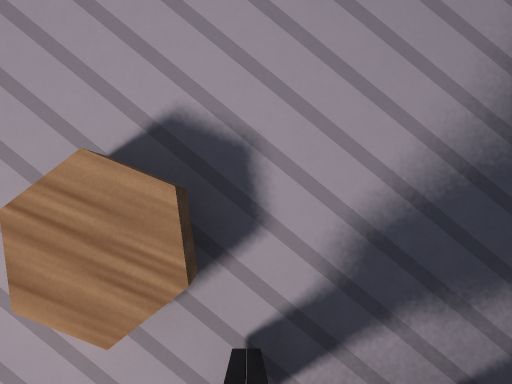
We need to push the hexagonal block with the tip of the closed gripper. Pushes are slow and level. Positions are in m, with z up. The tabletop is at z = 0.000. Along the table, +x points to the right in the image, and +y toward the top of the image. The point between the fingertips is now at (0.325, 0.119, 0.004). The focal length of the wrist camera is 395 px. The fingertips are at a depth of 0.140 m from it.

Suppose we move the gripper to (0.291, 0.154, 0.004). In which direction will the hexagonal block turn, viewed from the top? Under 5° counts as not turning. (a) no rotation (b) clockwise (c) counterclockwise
a
